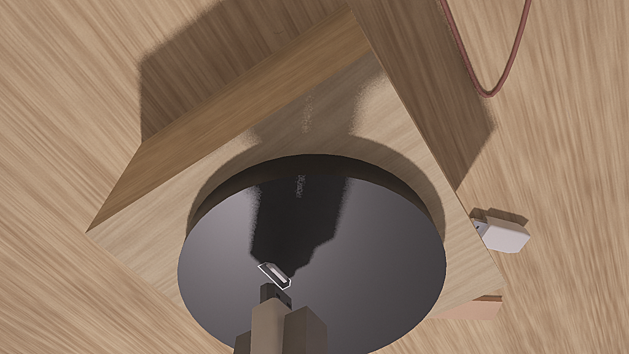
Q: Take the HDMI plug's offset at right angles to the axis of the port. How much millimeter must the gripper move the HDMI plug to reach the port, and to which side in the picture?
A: 1 mm to the left

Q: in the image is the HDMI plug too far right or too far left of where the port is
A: too far right

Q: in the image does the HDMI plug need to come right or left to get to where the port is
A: left

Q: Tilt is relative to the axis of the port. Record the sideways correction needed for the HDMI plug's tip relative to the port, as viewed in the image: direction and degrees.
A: Right, 3°

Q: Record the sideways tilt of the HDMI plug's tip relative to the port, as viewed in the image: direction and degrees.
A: Left, 3°

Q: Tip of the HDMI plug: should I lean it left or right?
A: Right.
